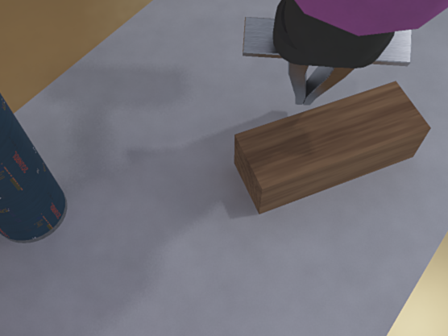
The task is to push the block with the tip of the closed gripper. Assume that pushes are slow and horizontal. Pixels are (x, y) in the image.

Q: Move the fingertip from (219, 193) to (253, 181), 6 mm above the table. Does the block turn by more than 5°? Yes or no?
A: No
